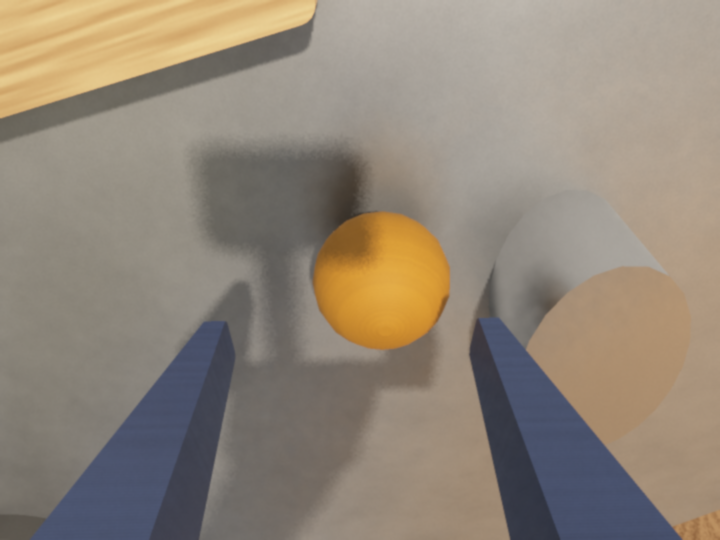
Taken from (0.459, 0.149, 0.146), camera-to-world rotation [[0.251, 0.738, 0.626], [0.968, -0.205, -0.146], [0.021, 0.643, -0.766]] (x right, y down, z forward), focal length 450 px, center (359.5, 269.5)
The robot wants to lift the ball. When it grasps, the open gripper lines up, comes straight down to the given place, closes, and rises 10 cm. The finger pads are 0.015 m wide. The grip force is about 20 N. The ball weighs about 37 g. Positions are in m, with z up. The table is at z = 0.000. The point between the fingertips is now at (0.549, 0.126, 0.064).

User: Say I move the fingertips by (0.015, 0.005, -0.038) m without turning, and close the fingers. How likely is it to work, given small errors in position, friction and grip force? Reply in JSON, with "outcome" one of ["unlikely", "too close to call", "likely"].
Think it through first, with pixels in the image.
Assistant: Open fingertips: (281, 281) and (466, 279)
Their height above the table: 0.026 m
Way in: clear.
The fingers overlap it by 0.023 m from their tips.
Width at the pads: 0.048 m
Once gripped, the pads press on it about 10° from head-on.
Weight: about 37 g
Center of mass: (381, 280), 0.002 m horizontally from the middle of where it's gripped
The pads can hold that.
Answer: {"outcome": "likely"}

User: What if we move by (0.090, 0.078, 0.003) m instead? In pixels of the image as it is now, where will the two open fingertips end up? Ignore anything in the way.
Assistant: (532, 464) and (710, 461)

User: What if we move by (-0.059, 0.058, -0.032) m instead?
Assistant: (385, 16) and (675, 16)

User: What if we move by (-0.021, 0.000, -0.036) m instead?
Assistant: (224, 202) and (441, 201)

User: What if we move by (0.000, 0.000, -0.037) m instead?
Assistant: (253, 253) and (449, 251)
